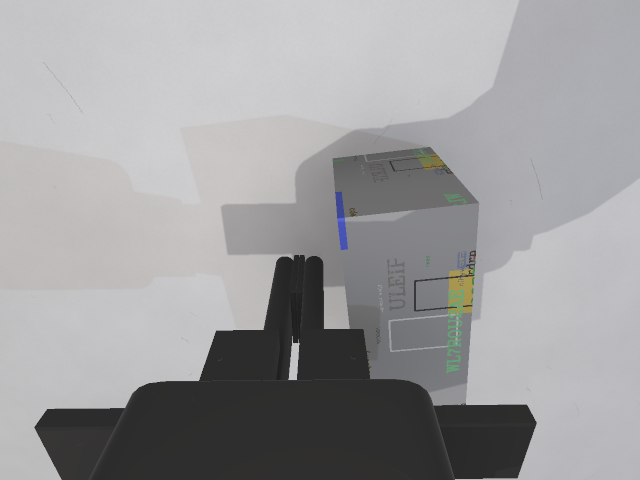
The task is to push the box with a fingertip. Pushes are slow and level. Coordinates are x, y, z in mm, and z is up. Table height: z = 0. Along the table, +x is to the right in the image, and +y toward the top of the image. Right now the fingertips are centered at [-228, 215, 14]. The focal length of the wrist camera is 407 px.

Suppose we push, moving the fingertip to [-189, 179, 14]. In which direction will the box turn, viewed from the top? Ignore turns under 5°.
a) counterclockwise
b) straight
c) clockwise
a

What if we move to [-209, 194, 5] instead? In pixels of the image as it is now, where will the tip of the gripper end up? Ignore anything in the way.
[344, 307]

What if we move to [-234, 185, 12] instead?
[288, 334]

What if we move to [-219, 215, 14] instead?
[323, 279]

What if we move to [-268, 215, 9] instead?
[206, 272]

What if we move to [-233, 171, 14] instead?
[291, 359]

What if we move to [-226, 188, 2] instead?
[308, 312]
